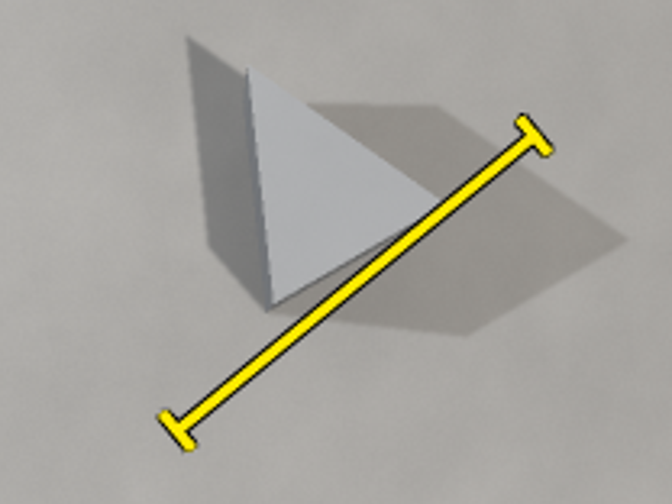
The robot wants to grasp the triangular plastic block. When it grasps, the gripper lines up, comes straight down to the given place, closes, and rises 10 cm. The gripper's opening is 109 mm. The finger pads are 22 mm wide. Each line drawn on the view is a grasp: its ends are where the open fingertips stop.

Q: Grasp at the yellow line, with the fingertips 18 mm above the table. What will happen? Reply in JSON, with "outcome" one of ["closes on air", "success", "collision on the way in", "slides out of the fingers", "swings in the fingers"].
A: {"outcome": "success"}
